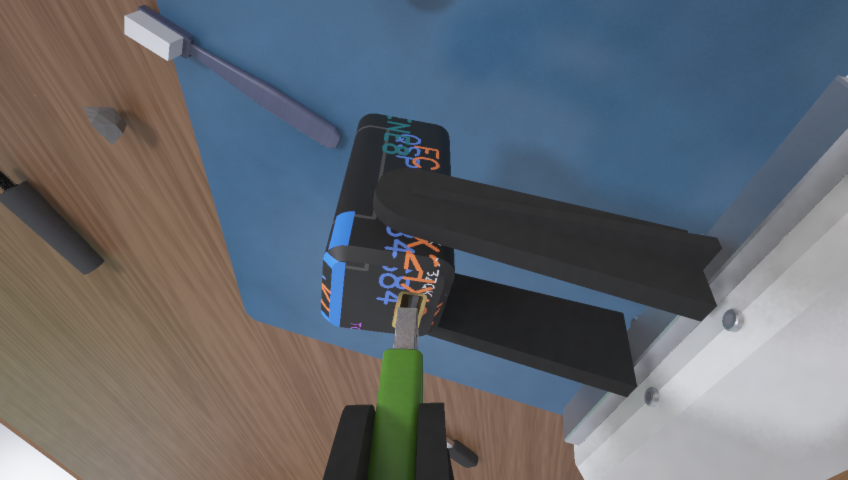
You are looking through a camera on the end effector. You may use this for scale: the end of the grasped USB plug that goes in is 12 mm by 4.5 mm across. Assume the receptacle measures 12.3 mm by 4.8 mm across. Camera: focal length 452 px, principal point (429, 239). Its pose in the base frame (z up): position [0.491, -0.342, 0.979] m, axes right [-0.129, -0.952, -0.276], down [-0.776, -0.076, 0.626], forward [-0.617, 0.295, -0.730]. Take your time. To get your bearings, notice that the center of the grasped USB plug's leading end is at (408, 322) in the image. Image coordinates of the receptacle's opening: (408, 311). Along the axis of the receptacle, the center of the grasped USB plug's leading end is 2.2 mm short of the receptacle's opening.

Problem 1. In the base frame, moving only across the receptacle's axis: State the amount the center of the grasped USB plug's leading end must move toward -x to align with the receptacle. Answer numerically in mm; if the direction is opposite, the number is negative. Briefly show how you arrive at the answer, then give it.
Move to the right ≈ -0.1 mm, along [-0.20, -0.94, -0.27]
Move further from the camera ≈ -1.5 mm, along [-0.98, 0.21, -0.02]
x: -0.1 × -0.2 + -1.5 × -0.98 = 1.5 mm
Answer: -1.5
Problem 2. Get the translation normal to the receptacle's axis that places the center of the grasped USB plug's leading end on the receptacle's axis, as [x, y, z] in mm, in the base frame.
[1.5, -0.2, 0.0]
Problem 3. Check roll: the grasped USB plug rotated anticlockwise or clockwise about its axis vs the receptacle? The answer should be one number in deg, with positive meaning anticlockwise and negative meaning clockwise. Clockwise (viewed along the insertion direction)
11
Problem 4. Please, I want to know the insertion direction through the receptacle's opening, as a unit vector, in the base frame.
[0.07, 0.26, -0.96]
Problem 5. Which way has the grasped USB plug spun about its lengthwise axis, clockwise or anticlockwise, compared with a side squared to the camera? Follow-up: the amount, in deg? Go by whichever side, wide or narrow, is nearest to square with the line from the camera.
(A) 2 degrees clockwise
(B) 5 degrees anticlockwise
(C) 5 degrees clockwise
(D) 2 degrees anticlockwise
B
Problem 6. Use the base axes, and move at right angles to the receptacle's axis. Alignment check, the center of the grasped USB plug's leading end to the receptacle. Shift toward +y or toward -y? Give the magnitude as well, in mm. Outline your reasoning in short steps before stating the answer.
Move to the right ≈ -0.1 mm, along [-0.20, -0.94, -0.27]
Move further from the camera ≈ -1.5 mm, along [-0.98, 0.21, -0.02]
y: -0.1 × -0.94 + -1.5 × 0.21 = -0.2 mm
Answer: -y, 0.2 mm
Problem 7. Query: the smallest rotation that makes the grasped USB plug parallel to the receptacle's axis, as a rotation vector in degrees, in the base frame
[2, 1, 0]
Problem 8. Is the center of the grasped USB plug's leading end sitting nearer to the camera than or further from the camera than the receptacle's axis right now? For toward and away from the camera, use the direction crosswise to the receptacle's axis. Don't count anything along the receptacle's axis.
Further
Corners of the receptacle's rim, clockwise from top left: (402, 293), (423, 296), (414, 328), (395, 325)
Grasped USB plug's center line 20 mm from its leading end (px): (401, 403)
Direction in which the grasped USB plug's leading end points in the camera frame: [0.04, -0.69, 0.72]
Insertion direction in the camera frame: [0.01, -0.68, 0.74]
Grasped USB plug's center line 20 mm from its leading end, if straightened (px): (404, 402)
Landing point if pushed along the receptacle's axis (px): (409, 315)
